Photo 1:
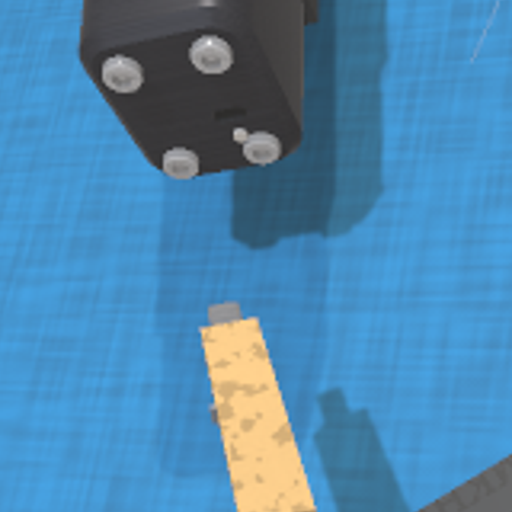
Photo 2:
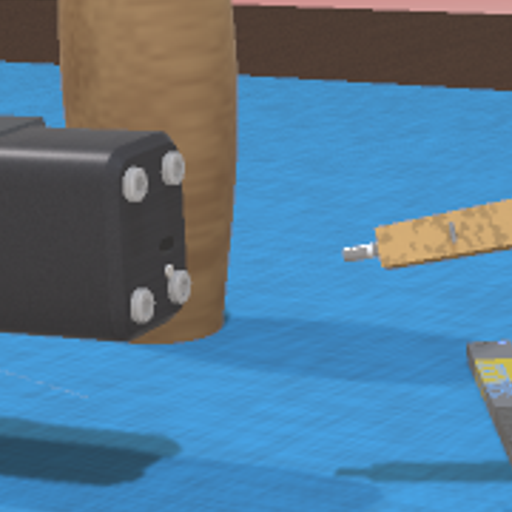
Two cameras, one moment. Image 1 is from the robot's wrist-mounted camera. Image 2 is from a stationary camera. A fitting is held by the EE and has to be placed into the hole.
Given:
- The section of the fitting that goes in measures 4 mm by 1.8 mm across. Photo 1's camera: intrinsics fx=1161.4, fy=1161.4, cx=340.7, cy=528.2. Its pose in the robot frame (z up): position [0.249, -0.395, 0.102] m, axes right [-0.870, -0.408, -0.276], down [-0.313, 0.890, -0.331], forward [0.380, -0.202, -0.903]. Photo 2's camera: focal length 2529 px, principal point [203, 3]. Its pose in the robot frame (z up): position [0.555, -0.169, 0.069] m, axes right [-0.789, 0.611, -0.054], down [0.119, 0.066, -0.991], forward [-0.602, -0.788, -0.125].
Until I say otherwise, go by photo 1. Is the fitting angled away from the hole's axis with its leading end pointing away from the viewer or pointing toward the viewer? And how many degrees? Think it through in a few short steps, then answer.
If it were straight, the fitting would be seen about 59° from end-on
It's seen about 44° from end-on
Its back end leans 59 - 44 = 15° toward the viewer, so its leading end points away from the viewer
Final answer: Away, 15°
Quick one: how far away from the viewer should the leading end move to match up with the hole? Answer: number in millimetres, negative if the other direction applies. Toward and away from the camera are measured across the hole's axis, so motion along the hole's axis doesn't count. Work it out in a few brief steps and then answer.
Photo 1: leading end at [223, 308], hole at [229, 115]
Photo 2: leading end at [345, 255], hole at [167, 245]
Let g be the gap along the axis, d the offset away from photo 1's camera, and s the offset to the right in photo 1
s ≈ 0.1 mm
In photo 1 it looks 22.4 mm out along the axis: 0.77 g + 0.64 d = 22.4
In photo 2 it looks 0.0 mm across the axis (down is positive): 0.99 d + 0.15 s = 0.0
Solving: g = 29.1 mm, d = 0.0 mm
Final answer: 0.0
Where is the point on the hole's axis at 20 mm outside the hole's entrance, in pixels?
[224, 245]
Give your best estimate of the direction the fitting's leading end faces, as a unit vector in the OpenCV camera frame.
[-0.23, -0.80, 0.56]
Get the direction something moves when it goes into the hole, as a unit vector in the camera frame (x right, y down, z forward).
[0.00, -0.94, 0.34]
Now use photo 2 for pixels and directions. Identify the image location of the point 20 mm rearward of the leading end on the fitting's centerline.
[481, 230]
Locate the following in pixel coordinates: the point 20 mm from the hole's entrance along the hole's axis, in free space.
[288, 252]
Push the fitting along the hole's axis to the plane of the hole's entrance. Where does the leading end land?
[167, 245]
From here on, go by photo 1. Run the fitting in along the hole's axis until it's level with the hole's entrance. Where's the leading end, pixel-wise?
[230, 114]
